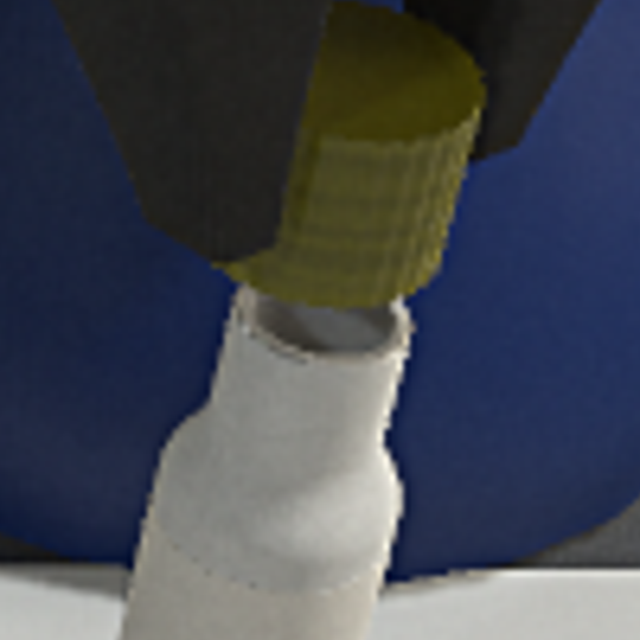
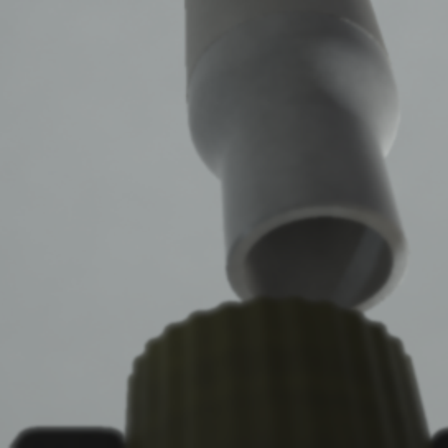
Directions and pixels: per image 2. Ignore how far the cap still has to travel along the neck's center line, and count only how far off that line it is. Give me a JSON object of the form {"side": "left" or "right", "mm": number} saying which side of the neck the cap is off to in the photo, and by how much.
{"side": "left", "mm": 5}

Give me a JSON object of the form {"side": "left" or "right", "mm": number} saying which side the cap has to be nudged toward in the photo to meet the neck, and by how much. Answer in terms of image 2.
{"side": "right", "mm": 5}
